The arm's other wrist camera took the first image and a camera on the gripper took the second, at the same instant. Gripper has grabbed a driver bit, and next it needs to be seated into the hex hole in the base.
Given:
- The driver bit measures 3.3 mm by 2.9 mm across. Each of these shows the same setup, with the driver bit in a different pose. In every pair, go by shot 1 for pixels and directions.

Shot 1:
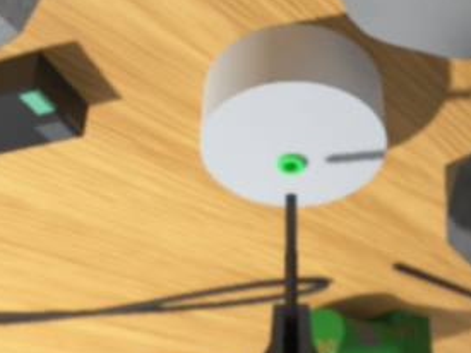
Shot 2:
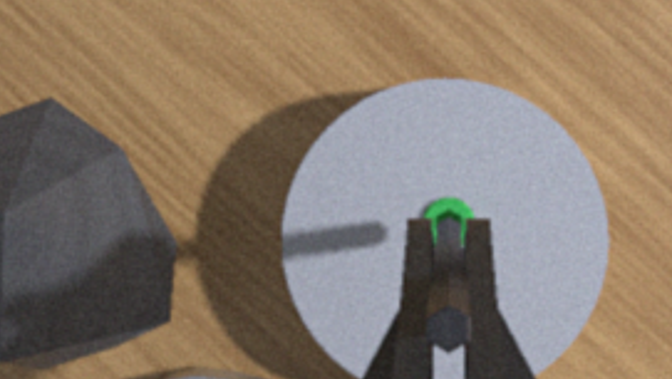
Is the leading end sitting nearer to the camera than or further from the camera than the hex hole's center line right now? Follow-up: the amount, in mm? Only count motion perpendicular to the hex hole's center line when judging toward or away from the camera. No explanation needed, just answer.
0 mm

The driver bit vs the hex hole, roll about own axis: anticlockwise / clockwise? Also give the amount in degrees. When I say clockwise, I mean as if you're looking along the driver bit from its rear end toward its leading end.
0.0 deg

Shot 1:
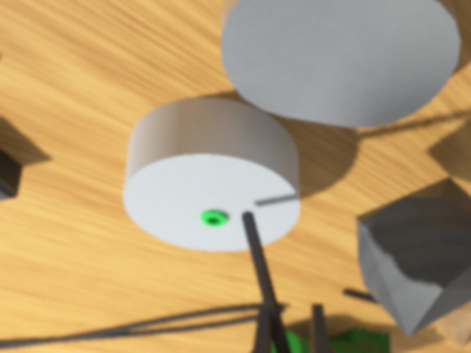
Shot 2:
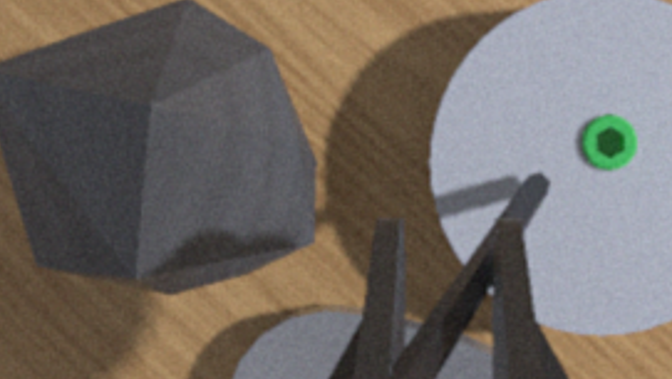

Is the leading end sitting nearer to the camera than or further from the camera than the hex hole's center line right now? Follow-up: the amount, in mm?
nearer, 6 mm

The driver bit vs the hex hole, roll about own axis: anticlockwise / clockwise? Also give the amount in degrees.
clockwise, 15.6 deg

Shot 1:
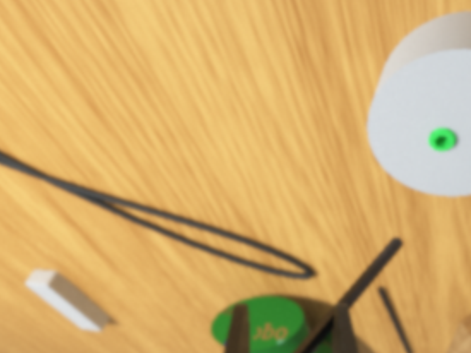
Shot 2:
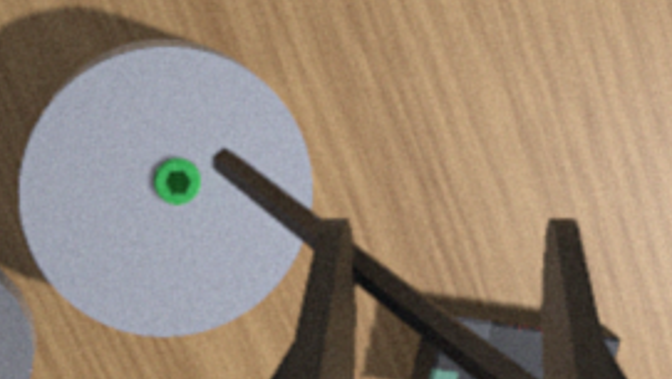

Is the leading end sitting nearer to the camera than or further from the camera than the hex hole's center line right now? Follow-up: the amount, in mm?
further, 8 mm

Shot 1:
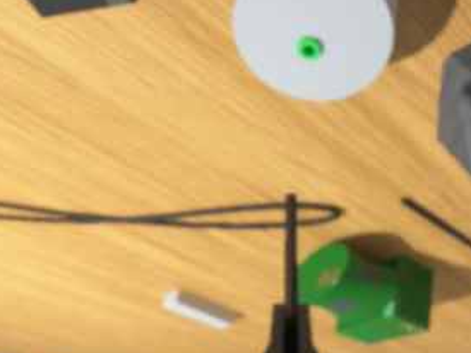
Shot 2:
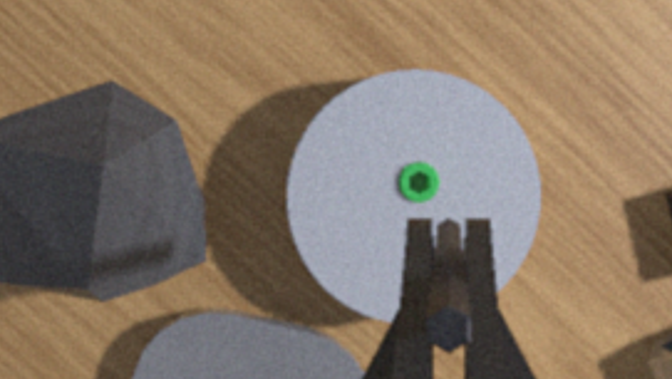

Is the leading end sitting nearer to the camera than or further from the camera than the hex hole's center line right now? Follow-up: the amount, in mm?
nearer, 4 mm

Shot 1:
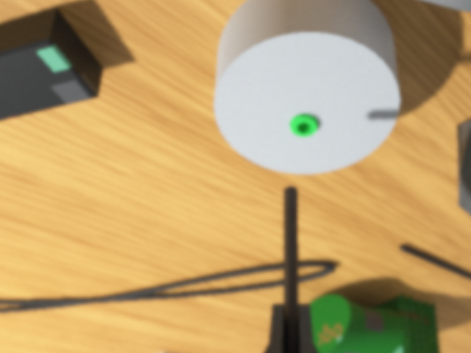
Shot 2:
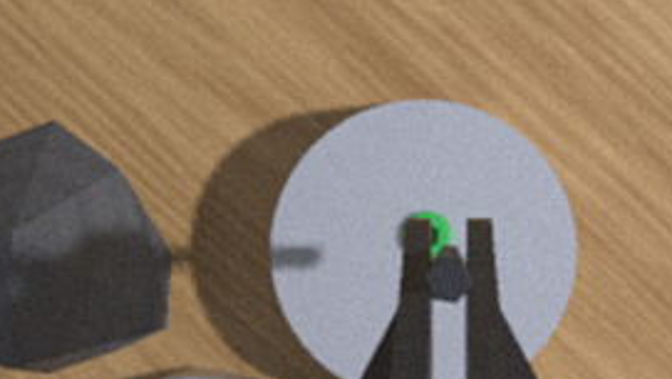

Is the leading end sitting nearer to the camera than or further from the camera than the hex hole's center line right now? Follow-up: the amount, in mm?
0 mm

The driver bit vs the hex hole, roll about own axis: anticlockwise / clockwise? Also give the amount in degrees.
anticlockwise, 20.7 deg

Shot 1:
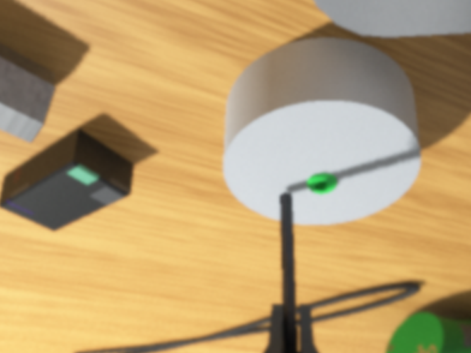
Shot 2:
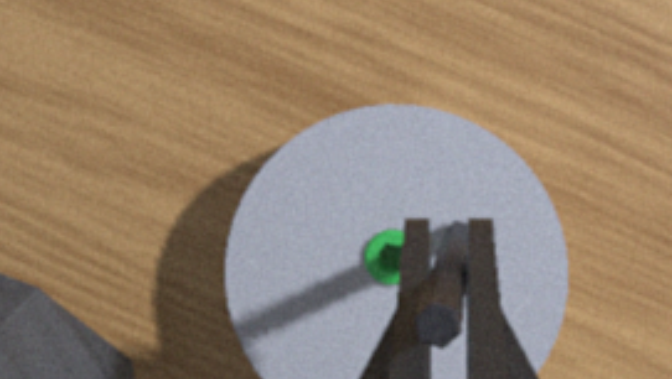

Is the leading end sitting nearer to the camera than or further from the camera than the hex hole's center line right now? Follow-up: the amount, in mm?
further, 3 mm

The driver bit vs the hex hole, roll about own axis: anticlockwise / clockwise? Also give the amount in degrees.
clockwise, 5.9 deg
